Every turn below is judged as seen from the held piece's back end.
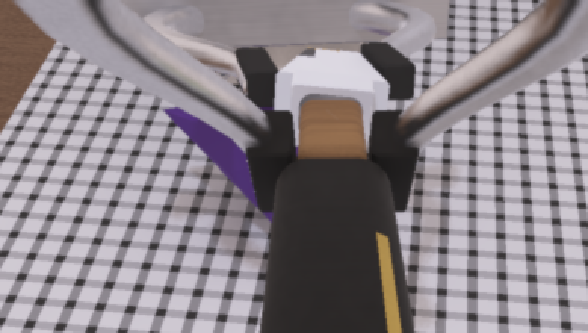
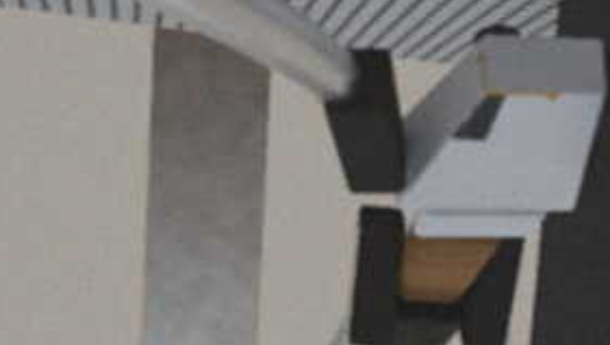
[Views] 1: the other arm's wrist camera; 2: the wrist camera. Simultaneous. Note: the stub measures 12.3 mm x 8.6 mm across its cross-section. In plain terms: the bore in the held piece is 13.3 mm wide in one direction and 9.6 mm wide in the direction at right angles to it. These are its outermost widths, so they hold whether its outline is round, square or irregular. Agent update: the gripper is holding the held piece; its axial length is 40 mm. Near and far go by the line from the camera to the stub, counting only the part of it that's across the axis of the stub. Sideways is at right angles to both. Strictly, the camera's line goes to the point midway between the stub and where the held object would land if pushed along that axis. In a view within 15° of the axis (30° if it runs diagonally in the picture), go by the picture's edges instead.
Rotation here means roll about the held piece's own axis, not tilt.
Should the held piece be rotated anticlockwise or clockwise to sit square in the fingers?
Clockwise

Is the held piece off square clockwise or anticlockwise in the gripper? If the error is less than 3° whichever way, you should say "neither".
Anticlockwise
